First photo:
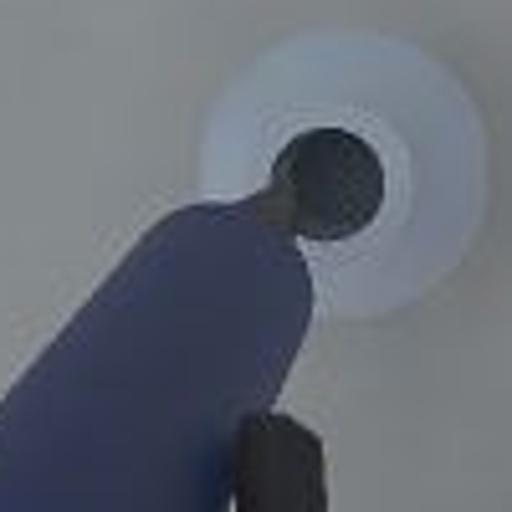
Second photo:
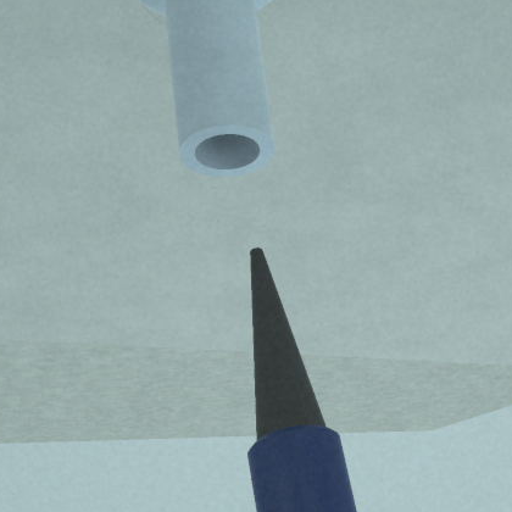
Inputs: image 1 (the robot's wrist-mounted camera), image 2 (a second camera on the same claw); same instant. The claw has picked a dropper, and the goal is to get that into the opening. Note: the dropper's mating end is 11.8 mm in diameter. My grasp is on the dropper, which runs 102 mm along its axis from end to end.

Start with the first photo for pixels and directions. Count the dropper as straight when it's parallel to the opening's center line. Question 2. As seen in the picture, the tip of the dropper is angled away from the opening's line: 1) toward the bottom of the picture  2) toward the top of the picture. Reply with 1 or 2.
2
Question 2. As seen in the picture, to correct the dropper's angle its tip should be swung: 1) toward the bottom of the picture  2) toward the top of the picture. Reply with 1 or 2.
1
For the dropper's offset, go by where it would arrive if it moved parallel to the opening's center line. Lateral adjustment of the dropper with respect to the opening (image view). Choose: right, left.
Right
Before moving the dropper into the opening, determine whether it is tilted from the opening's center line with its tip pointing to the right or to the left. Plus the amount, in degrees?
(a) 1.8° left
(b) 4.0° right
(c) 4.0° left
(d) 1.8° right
b
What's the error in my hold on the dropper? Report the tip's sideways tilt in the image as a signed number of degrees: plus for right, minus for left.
4.0°
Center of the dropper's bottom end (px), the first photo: [284, 190]
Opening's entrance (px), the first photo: [326, 184]
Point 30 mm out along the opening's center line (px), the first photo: [312, 194]
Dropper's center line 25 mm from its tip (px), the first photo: [244, 253]
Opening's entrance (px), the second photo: [227, 152]
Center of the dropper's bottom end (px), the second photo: [256, 251]
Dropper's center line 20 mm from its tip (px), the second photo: [274, 346]
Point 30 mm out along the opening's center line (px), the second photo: [245, 298]
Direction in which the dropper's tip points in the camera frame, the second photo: [-0.22, -0.88, 0.43]
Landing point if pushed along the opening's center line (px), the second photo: [243, 150]
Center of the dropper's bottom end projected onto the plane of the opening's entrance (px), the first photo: [297, 184]
